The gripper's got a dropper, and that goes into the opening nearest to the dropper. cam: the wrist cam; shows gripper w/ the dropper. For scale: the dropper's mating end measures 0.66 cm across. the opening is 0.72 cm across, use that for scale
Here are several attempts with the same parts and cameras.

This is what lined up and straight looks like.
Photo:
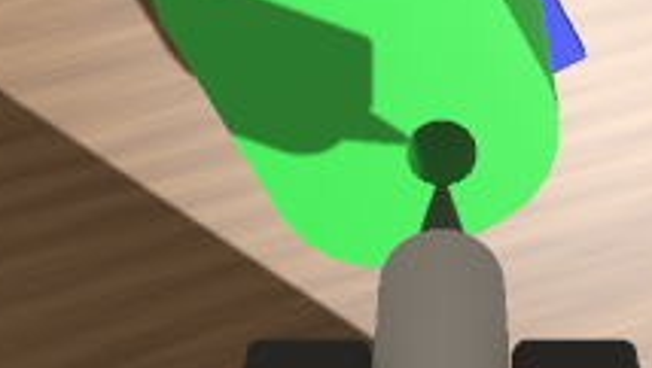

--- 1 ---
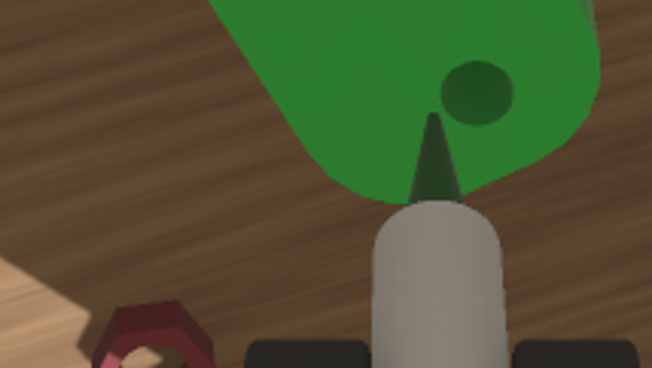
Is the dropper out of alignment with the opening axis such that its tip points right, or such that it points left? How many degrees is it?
left, 0.9°
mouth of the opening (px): (477, 93)
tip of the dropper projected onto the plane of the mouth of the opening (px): (434, 93)
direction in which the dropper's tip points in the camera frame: [-0.02, -0.48, 0.88]
